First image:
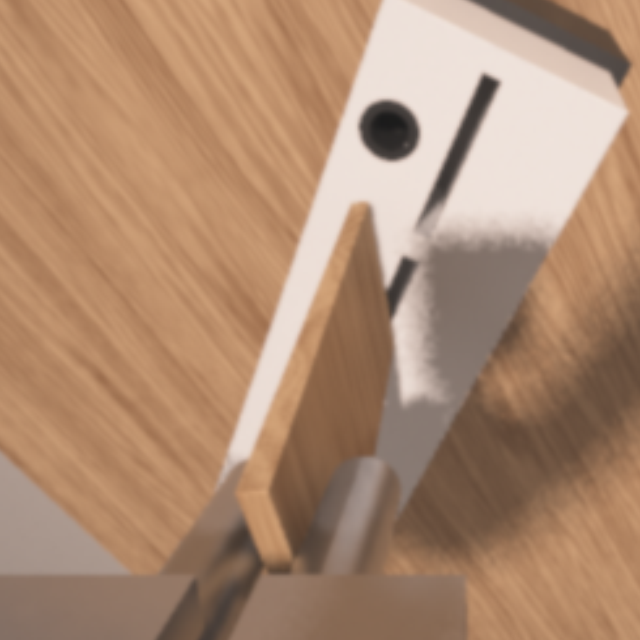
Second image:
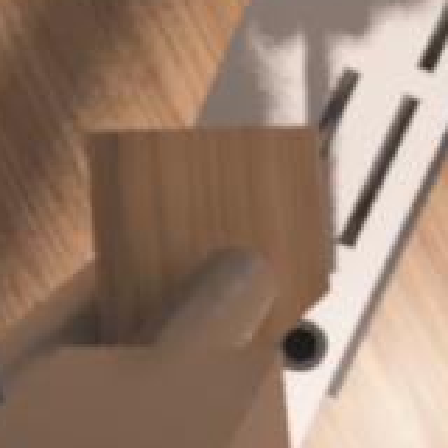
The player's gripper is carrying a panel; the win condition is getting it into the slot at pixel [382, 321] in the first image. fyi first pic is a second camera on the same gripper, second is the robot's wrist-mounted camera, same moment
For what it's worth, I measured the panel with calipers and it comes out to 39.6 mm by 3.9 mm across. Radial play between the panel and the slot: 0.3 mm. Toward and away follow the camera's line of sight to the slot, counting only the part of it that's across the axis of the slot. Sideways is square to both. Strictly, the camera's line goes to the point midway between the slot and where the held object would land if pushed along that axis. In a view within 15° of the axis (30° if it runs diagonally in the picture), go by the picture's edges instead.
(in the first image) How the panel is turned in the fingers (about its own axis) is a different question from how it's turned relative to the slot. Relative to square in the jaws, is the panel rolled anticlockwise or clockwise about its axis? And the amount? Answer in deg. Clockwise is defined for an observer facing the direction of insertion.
anticlockwise, 4°
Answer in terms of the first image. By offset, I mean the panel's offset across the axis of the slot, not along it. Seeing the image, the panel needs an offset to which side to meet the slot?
The right
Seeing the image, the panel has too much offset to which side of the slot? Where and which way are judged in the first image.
The left
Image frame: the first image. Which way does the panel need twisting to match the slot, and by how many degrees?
Clockwise, 29°
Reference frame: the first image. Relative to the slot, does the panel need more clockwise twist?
Yes.
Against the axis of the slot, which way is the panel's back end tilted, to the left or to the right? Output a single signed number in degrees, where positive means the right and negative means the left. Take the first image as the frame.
6
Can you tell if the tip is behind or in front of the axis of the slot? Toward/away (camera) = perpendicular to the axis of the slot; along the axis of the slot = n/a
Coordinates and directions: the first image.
in front
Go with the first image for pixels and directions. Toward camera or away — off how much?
13 mm toward the camera.
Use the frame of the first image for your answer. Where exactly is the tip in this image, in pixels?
(374, 277)
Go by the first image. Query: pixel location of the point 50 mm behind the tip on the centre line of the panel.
(337, 421)
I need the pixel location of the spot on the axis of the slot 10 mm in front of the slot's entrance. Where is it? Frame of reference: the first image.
(374, 343)
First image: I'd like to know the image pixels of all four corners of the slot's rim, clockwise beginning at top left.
(402, 254), (419, 262), (365, 380), (349, 374)
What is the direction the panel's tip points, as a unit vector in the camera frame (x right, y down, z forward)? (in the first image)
[-0.02, -0.53, 0.85]
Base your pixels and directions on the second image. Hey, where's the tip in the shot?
(317, 208)
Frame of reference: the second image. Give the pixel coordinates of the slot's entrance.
(319, 145)
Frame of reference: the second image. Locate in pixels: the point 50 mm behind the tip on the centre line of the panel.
(230, 247)
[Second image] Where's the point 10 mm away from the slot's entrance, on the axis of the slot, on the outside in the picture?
(310, 149)
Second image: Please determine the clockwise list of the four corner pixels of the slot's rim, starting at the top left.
(344, 65), (362, 73), (294, 225), (276, 217)
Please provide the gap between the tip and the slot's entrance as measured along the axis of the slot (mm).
4 mm
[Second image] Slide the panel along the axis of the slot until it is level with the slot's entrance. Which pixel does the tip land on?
(320, 206)
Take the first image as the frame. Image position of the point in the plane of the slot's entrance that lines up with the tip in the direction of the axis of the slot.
(378, 270)
